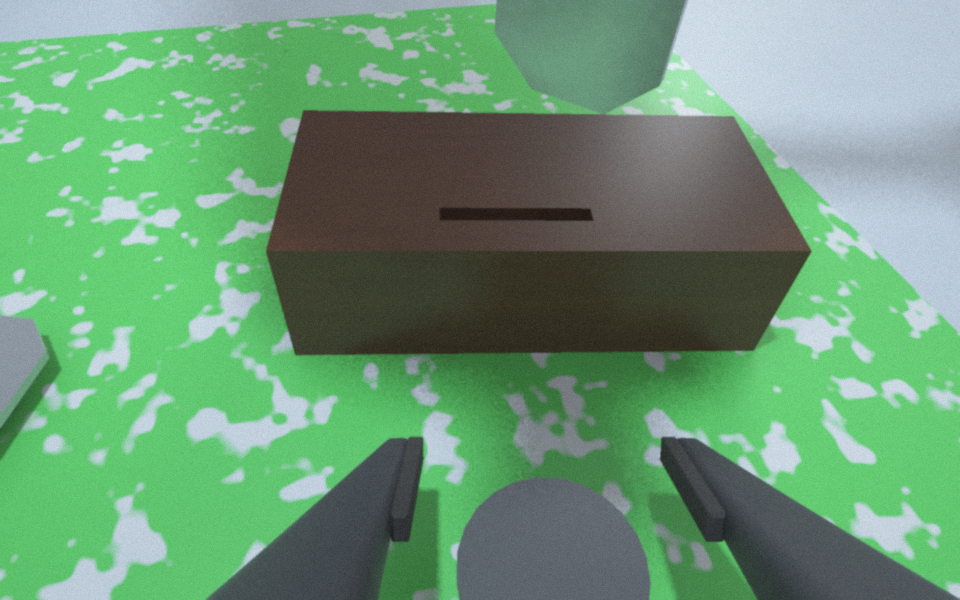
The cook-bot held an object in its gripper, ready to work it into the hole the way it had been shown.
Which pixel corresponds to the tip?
(568, 100)
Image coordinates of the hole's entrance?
(516, 214)
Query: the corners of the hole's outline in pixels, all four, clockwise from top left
(439, 207), (590, 208), (593, 220), (439, 220)
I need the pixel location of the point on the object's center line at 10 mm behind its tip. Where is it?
(578, 43)
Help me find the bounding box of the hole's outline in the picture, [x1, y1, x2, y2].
[439, 207, 593, 220]
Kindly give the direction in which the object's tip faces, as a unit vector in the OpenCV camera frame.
[-0.05, 0.63, 0.78]
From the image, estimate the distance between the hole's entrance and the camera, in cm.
12.3 cm
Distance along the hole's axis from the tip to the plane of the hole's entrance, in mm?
24.3 mm
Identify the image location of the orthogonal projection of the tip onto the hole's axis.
(528, 99)
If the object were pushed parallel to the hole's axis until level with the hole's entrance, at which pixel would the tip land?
(549, 214)
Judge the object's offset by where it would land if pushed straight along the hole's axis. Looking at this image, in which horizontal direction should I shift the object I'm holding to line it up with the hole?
To the left.
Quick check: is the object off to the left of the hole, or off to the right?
It's off to the right.
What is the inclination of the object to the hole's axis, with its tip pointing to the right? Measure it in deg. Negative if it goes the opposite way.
-1
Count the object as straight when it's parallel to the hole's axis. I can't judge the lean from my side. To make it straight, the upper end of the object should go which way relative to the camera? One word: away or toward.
away
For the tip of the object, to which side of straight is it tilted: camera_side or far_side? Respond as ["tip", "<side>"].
["tip", "far_side"]
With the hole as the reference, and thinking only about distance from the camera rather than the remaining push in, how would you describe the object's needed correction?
Closer to the camera
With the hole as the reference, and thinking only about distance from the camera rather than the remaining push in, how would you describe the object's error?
Further from the camera than the target
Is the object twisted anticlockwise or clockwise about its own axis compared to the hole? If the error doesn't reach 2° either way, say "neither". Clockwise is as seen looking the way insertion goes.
Clockwise
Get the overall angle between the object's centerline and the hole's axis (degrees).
4
